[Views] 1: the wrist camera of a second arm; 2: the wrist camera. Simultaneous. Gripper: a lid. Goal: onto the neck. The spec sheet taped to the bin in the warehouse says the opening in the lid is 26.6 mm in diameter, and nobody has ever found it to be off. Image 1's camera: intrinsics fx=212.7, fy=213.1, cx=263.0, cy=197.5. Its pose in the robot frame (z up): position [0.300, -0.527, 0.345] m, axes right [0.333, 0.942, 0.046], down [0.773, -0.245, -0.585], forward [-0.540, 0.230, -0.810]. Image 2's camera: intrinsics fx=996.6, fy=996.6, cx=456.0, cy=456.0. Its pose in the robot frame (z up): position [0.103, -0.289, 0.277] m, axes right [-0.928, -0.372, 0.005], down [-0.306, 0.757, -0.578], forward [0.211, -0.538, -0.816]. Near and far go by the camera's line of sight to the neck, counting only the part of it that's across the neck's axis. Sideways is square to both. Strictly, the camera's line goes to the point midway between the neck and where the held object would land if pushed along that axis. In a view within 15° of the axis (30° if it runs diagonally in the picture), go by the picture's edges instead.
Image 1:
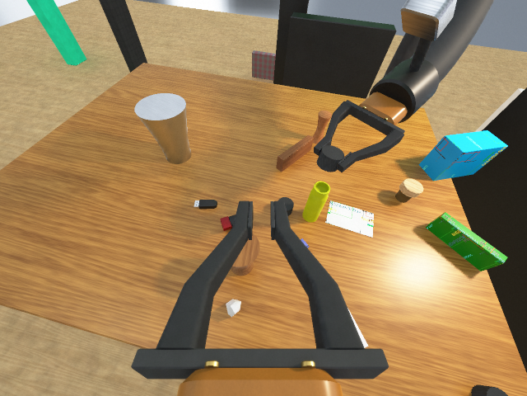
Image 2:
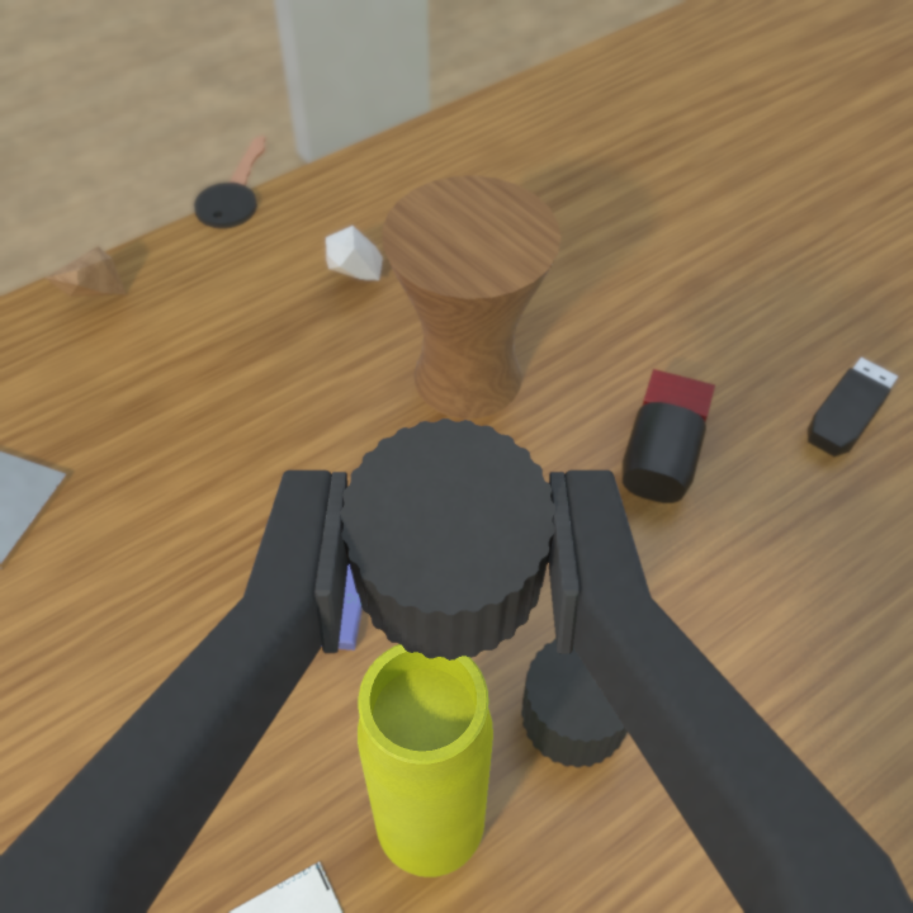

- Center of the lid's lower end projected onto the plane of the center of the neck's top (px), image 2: (449, 683)
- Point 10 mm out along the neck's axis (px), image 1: (323, 183)
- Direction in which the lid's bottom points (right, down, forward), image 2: [0.00, 0.47, 0.88]
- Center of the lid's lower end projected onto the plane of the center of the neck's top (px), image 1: (318, 186)
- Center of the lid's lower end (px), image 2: (448, 567)
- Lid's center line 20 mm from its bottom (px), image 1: (332, 153)
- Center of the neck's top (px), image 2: (423, 698)
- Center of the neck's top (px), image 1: (322, 187)
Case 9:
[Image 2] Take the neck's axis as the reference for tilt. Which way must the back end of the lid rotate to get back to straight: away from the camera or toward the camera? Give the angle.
Away from the camera, 7°
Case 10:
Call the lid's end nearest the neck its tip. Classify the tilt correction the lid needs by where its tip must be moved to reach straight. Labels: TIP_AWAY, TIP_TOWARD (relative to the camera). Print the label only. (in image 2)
TIP_TOWARD
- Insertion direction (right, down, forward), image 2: [-0.01, 0.58, 0.82]
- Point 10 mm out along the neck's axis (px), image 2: (422, 678)
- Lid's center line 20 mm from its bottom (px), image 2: (447, 515)
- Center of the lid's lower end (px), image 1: (327, 164)
